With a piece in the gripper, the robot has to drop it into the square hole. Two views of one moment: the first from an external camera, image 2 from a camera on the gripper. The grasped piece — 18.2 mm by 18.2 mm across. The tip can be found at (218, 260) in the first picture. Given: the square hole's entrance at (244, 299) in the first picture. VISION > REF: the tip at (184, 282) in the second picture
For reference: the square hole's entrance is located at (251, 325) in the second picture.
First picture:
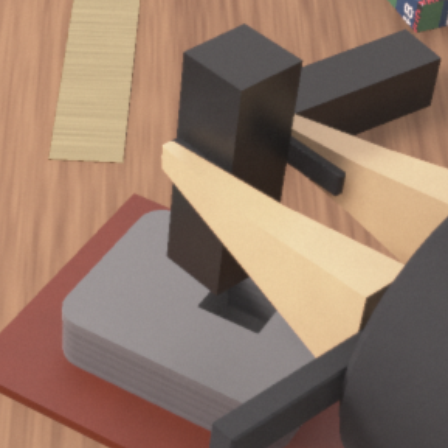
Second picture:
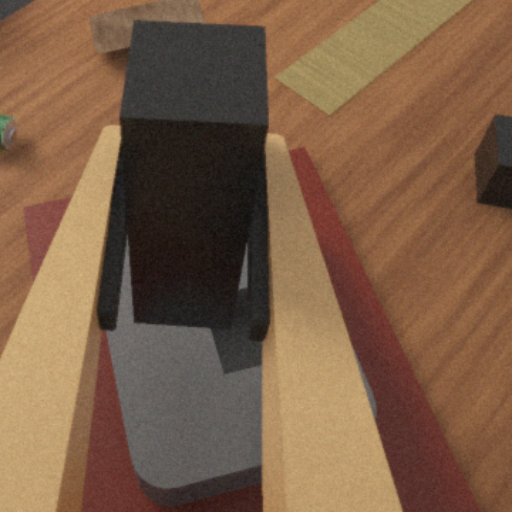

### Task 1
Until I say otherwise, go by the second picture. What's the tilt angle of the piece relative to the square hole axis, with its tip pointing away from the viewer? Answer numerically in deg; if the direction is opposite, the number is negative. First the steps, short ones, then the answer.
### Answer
If it were straight, the piece would be seen about 28° from end-on
It's seen about 28° from end-on
Its upper end leans 28 - 28 = 0°
Answer: 0
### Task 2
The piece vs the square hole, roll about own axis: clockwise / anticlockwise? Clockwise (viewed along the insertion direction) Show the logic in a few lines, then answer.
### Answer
Across its tip, its midline runs from (138, 279) to (231, 285)
Matched to the square hole, that would run from (139, 292) to (229, 273)
So it's rolled about 17° clockwise
Answer: Clockwise
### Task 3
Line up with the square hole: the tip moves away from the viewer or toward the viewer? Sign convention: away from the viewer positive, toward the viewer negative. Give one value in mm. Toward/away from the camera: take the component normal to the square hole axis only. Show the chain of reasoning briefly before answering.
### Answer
The second picture: tip at (184, 282), square hole at (251, 325)
The first picture: tip at (218, 260), square hole at (244, 299)
Let g be the gap along the axis, d the offset away from the second picture's camera, and s the offset to the right in the second picture
s ≈ -14.5 mm
In the second picture it looks 5.5 mm out along the axis: 0.42 g + 0.9 d + 0.1 s = 5.5
In the first picture it looks 8.7 mm out along the axis: 0.72 g + 0.49 d + 0.5 s = 8.7
Solving: g = 24.8 mm, d = -3.8 mm
Answer: +3.8
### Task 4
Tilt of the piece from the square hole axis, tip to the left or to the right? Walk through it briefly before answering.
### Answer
Tip at (184, 282)
50 mm back along its center line: (194, 108)
If it were straight, that would be at (179, 111)
The difference has a component of 14.1 px to the right
At about 7.22 px/mm, that's 14.1 / 7.22 = 2.0 mm
Its upper end leans asin(2.0 / 50) = 2° that way, so its tip points to the left
Answer: Left
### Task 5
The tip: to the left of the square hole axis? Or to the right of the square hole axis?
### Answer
Left
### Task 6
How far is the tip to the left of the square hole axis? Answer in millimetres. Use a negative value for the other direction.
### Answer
+14.5
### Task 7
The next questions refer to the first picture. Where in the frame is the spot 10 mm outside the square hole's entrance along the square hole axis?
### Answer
(247, 271)
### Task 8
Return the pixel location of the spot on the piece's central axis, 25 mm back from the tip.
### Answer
(228, 178)
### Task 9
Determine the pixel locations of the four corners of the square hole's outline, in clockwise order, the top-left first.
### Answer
(231, 266), (291, 292), (258, 334), (196, 306)
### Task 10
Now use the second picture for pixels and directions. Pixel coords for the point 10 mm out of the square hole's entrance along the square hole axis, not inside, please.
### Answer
(254, 305)
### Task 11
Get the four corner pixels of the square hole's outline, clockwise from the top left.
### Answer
(201, 298), (277, 280), (305, 354), (224, 374)
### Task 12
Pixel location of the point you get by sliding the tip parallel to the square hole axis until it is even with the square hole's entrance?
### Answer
(186, 335)
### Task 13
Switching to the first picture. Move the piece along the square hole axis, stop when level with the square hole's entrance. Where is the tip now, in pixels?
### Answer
(211, 331)
